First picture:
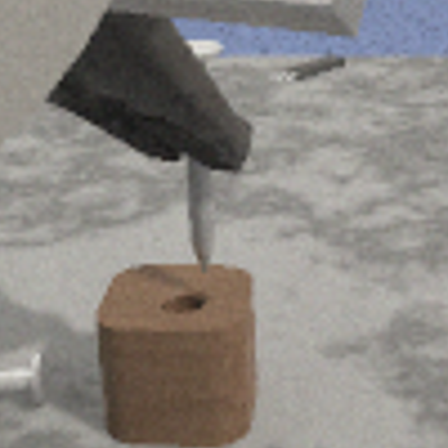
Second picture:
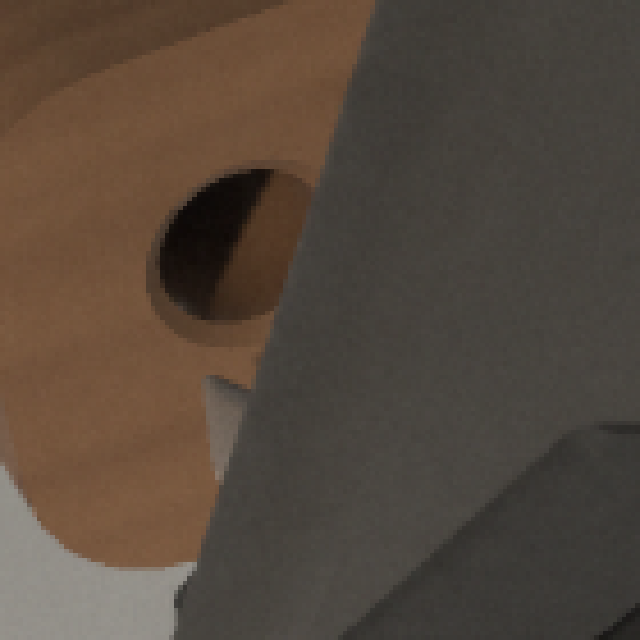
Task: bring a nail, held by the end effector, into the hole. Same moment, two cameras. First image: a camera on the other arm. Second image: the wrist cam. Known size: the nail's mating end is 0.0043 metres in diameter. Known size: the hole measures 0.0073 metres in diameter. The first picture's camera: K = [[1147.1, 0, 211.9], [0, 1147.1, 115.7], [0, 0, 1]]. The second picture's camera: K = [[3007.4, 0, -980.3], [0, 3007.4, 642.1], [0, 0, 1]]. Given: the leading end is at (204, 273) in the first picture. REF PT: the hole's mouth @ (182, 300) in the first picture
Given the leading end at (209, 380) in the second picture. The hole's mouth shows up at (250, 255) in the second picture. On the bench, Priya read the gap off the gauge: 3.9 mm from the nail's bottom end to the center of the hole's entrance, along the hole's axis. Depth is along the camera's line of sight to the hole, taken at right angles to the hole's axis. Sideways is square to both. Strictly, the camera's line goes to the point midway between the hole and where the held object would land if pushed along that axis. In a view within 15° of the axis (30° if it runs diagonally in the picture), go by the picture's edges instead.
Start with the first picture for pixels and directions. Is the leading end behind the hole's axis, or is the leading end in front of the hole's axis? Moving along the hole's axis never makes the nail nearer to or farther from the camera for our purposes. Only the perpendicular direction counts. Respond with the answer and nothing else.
Behind

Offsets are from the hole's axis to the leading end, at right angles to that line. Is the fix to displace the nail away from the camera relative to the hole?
No

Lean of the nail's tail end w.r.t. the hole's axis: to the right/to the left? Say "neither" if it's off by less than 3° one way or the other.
neither

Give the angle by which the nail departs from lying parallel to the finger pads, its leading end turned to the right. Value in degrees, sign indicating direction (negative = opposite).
+1

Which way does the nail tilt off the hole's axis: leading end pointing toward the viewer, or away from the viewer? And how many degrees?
Away, 1°

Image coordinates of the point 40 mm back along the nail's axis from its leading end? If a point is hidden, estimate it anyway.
(193, 50)

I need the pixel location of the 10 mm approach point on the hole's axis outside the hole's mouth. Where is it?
(179, 247)

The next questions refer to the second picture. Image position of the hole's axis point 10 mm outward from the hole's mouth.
(344, 360)

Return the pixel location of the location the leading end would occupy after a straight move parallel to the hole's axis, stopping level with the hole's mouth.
(176, 339)

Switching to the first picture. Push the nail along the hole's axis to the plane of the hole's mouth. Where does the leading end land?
(205, 293)
